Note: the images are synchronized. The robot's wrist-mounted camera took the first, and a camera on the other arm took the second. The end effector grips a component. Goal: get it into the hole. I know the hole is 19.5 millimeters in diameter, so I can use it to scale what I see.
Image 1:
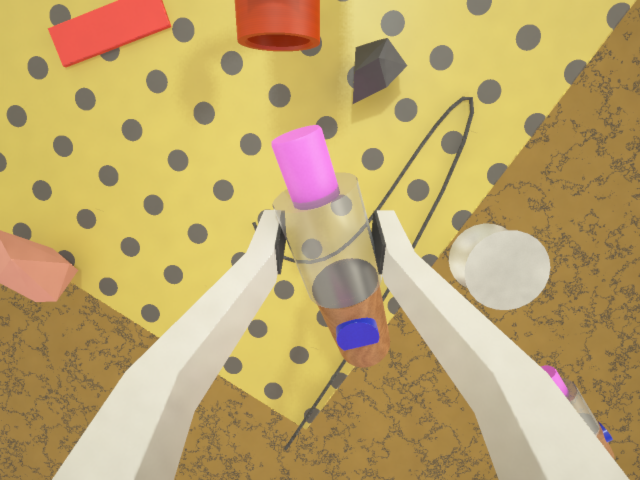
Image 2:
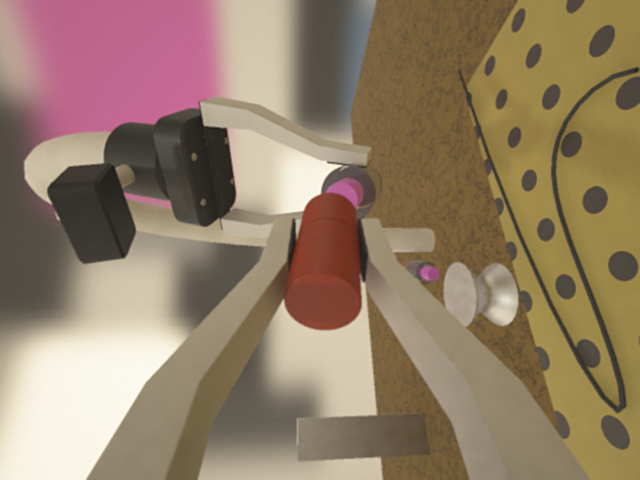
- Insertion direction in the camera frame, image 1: [0.00, -0.95, -0.31]
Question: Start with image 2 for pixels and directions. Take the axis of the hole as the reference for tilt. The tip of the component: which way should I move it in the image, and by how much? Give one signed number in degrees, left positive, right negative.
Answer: -10°
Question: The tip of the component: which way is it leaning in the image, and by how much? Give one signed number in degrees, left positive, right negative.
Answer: 10°
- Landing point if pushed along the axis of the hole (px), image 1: [293, 46]
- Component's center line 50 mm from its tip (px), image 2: [354, 188]
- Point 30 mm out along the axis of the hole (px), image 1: [282, 142]
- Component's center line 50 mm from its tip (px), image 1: [333, 249]
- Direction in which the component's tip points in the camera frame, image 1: [-0.29, -0.84, -0.46]
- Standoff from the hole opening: 27 mm
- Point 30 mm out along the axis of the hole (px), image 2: [331, 190]
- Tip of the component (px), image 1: [295, 134]
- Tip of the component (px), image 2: [341, 199]
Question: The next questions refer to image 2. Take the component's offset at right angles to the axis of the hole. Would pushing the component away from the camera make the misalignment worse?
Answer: Yes
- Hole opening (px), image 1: [279, 43]
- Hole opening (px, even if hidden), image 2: [329, 217]
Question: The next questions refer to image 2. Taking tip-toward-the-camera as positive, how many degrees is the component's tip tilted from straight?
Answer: 17 degrees
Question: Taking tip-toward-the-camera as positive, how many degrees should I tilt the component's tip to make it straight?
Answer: -17 degrees
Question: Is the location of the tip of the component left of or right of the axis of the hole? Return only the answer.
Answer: Right
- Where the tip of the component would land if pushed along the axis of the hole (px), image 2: [340, 224]
